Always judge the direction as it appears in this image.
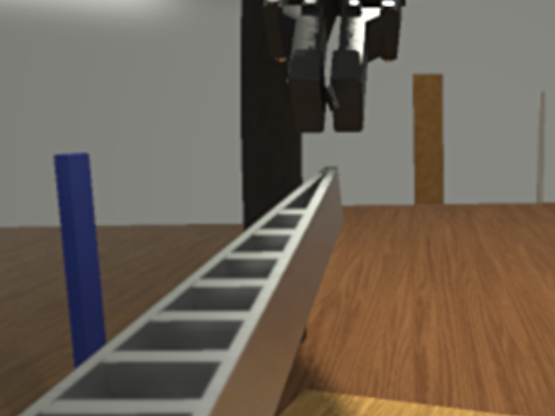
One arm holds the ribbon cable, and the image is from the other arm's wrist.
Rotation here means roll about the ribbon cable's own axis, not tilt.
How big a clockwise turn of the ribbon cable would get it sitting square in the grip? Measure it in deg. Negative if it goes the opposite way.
18
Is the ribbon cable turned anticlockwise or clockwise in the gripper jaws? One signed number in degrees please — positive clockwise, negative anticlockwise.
-18
